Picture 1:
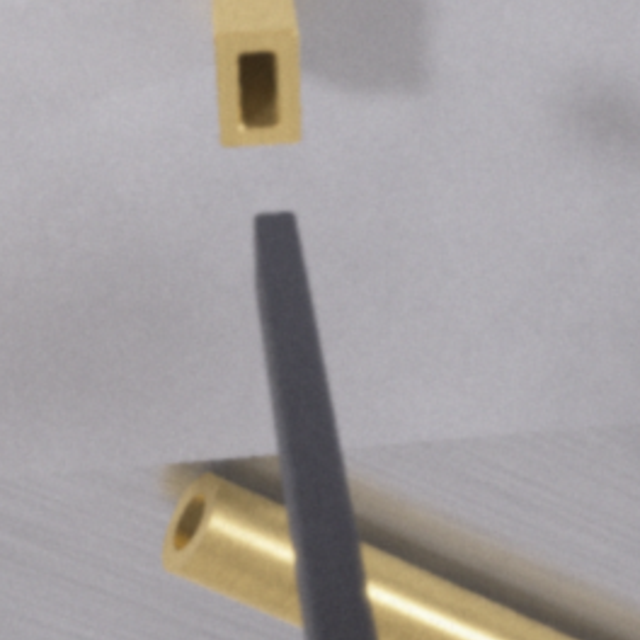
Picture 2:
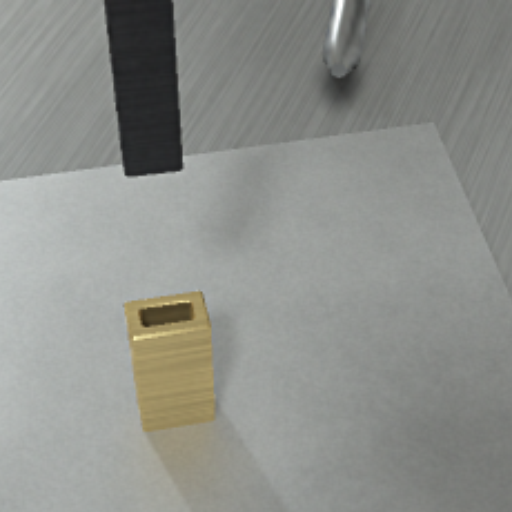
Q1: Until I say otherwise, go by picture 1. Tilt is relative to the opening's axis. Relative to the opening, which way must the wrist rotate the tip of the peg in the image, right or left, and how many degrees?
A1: Right, 2 degrees

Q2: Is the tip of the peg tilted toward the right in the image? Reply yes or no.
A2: no
